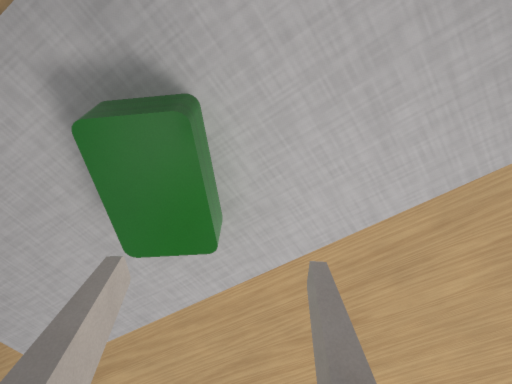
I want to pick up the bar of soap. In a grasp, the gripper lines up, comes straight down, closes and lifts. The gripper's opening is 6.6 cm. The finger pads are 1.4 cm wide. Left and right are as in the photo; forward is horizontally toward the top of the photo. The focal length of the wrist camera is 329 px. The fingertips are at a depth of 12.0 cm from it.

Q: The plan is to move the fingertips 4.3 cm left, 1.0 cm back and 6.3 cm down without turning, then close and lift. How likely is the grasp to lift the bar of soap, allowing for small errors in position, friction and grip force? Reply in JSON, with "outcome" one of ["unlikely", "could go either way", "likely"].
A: {"outcome": "could go either way"}

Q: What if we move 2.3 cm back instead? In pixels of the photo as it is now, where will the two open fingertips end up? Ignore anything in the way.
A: (139, 306) and (303, 311)

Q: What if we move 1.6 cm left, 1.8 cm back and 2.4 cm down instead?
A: (119, 255) and (263, 259)
